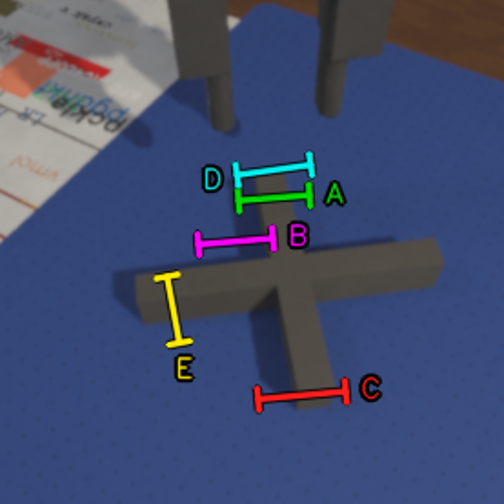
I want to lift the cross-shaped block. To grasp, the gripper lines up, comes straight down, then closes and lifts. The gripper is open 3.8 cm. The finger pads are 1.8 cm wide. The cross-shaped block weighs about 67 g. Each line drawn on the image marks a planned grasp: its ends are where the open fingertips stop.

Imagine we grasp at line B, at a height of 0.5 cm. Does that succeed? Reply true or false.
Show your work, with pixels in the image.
Open fingertips: [198, 244] and [272, 238]
Way in: a finger hits the cross-shaped block at [283, 229].
Answer: false
